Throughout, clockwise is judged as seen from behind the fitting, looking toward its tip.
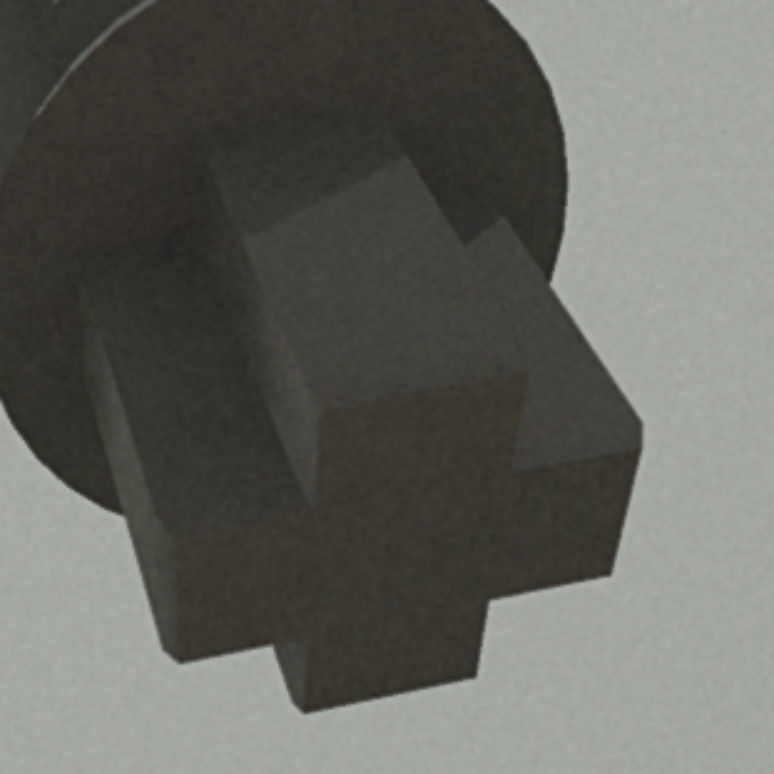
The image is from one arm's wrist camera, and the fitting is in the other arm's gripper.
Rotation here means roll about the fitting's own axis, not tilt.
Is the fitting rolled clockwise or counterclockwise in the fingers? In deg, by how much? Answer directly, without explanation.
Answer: counterclockwise, 12.7 deg
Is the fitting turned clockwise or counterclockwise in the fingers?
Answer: counterclockwise
